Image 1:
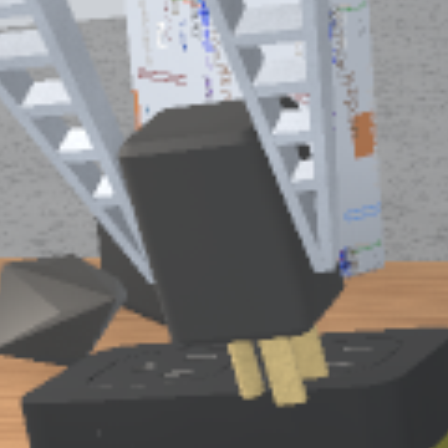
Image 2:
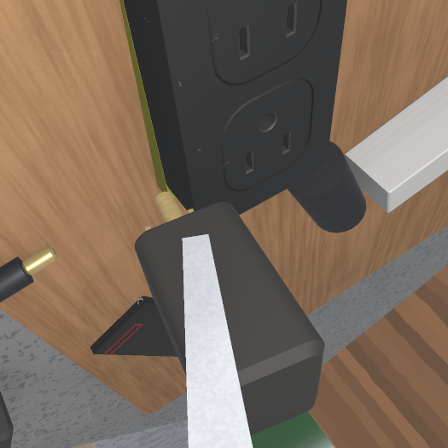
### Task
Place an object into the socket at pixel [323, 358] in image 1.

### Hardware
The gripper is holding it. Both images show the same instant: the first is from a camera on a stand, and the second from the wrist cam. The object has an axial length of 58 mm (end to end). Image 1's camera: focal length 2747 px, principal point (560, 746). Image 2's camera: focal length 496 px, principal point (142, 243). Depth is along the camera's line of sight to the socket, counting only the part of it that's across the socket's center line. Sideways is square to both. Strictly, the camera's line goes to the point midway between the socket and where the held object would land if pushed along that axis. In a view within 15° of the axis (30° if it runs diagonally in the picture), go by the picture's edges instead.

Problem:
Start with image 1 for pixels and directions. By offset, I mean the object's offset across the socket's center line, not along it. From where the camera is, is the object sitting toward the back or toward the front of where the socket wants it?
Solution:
front
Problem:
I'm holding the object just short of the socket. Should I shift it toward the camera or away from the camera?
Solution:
I should shift it away from the camera.
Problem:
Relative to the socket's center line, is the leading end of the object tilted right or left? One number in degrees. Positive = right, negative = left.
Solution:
5
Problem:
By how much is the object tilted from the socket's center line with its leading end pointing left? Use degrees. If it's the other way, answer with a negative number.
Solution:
-5
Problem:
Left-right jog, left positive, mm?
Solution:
-10.1 mm
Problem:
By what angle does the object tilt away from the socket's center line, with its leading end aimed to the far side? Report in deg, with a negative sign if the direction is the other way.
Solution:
7
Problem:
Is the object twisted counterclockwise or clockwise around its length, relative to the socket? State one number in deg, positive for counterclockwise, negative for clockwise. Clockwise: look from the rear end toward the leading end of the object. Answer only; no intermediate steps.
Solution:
0
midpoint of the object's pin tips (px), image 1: (280, 392)
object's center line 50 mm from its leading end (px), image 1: (215, 156)
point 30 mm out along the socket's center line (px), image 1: (300, 219)
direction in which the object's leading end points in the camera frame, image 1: [0.20, 0.85, 0.48]
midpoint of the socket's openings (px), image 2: (268, 139)
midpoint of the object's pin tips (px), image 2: (166, 212)
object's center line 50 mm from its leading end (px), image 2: (251, 370)
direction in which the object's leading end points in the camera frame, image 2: [-0.31, -0.69, 0.65]
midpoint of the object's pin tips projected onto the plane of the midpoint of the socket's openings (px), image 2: (163, 207)
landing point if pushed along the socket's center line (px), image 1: (281, 402)
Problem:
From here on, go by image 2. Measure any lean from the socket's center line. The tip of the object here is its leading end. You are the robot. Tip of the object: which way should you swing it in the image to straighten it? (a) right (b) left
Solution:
b
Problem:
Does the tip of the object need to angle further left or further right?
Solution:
Further left
